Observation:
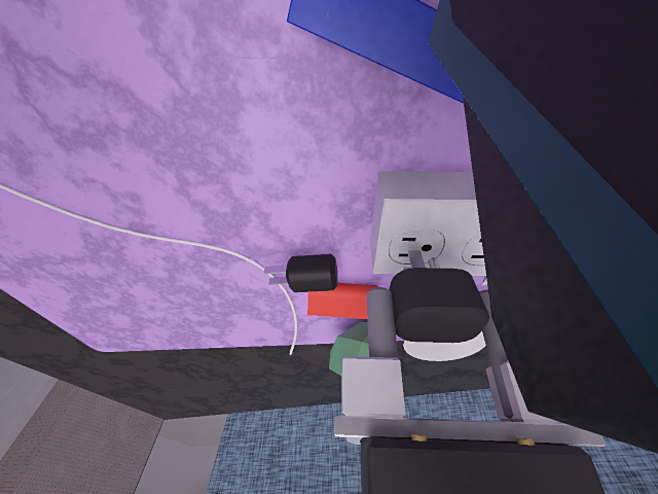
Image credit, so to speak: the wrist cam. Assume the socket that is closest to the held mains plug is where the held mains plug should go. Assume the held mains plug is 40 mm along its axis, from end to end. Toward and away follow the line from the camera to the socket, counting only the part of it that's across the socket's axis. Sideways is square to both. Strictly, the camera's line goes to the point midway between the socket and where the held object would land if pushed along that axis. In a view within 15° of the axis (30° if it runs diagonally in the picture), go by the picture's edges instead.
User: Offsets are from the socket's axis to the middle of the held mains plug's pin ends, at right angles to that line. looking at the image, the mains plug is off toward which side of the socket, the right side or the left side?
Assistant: the right side
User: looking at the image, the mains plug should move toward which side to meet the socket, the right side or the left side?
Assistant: the left side
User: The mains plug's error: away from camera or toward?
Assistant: Toward the camera.
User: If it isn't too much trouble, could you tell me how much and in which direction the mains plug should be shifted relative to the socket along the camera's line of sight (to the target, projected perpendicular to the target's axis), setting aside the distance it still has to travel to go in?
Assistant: 1.6 mm away from the camera
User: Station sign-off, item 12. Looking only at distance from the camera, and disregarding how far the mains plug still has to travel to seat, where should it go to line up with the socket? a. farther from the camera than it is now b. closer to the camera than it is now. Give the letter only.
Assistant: a
